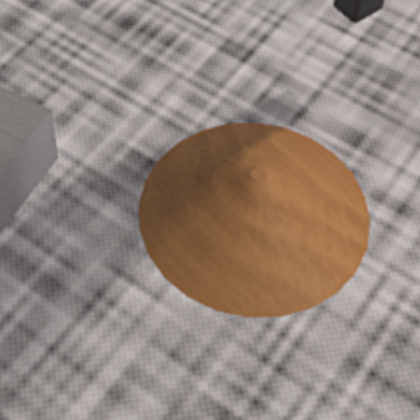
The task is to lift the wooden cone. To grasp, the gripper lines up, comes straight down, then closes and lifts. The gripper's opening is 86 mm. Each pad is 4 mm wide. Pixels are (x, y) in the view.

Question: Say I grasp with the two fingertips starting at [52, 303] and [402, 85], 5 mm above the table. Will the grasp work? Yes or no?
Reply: No
